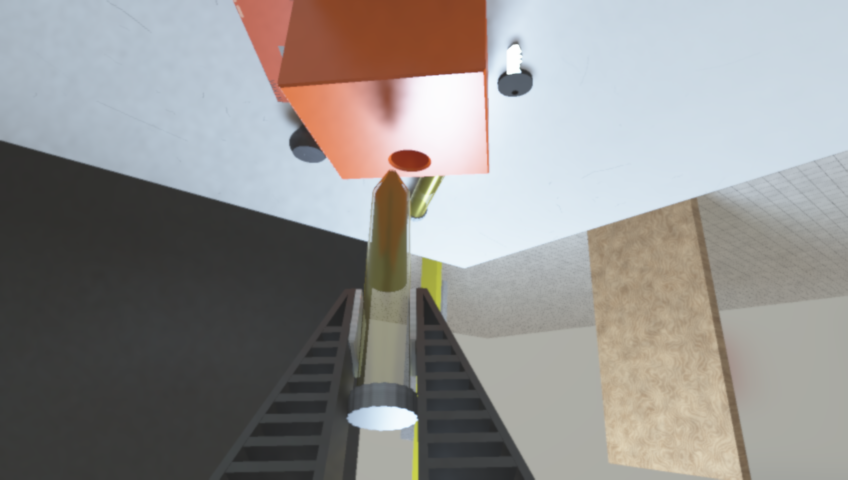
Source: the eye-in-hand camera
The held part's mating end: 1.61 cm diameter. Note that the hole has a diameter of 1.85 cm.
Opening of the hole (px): (409, 161)
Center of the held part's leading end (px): (392, 172)
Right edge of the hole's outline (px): (428, 162)
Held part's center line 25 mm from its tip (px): (390, 213)
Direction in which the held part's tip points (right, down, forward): [-0.02, -0.76, 0.65]
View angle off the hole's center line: 60°
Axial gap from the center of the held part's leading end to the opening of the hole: 13.2 mm
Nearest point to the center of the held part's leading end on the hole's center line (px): (408, 185)
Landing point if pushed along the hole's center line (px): (393, 146)
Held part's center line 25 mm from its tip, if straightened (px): (387, 224)
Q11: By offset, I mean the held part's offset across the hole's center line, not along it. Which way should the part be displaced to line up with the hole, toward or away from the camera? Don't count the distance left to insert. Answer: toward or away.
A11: away
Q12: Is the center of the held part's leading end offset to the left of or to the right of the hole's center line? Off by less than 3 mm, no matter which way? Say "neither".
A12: Left
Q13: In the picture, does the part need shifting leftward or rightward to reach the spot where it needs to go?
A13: It needs shifting rightward.
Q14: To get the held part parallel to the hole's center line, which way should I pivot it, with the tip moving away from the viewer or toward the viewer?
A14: Toward
